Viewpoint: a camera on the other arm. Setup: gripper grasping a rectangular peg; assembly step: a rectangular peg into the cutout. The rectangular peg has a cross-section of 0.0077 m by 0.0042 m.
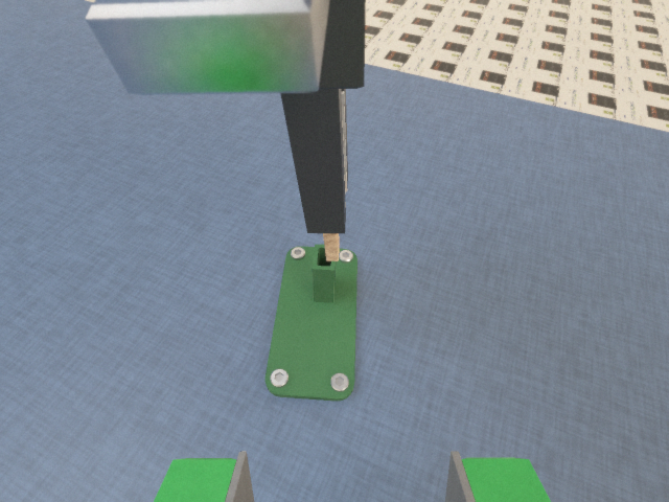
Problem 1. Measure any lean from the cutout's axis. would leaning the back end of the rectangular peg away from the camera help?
yes
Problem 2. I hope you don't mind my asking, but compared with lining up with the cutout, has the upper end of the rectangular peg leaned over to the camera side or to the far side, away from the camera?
Camera side
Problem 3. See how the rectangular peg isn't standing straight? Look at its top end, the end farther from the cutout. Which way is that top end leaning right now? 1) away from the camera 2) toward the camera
2
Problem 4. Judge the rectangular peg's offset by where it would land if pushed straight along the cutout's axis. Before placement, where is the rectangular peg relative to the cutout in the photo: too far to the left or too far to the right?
It's too far to the right.
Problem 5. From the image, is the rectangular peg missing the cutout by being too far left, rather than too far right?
No
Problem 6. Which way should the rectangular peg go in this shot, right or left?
It should go left.
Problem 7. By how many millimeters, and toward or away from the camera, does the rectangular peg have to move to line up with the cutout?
4.8 mm away from the camera.
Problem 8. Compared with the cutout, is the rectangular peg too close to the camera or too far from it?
Too close
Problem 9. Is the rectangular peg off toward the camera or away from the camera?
toward the camera
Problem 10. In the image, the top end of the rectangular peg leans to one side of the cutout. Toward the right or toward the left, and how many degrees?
Toward the left, 4°
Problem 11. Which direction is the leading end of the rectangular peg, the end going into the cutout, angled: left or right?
right
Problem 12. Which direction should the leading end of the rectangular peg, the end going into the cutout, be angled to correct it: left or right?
left
